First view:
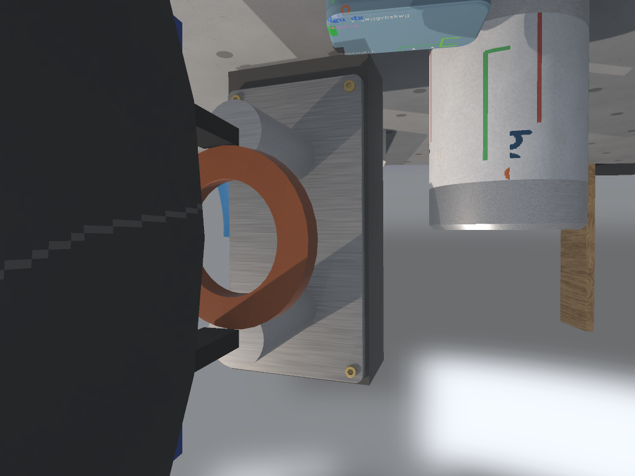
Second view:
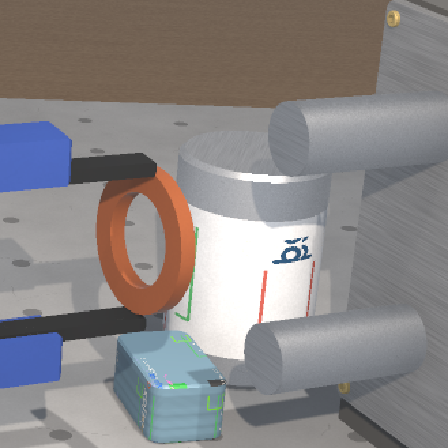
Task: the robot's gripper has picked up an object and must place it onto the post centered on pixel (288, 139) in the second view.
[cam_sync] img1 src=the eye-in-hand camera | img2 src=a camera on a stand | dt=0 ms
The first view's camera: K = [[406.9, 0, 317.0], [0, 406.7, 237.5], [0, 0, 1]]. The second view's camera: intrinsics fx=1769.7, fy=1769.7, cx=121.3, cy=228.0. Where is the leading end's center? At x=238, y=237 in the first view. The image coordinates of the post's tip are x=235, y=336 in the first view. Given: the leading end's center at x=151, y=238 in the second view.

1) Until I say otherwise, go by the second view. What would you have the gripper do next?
Swing the object's back end 6.5° to the far side, pivoting on its leading end. Move the object 25.9 mm toward the top of the picture and 32.4 mm to the near side. Then push it straight on.
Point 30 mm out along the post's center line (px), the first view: x=180, y=363
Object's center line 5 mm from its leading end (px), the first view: x=226, y=238
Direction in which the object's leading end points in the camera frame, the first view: [0.42, -0.07, 0.90]
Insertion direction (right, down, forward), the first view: [0.33, -0.02, 0.94]
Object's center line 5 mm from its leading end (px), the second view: x=138, y=240
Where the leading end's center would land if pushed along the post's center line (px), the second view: x=240, y=228
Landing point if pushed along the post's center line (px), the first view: x=287, y=234
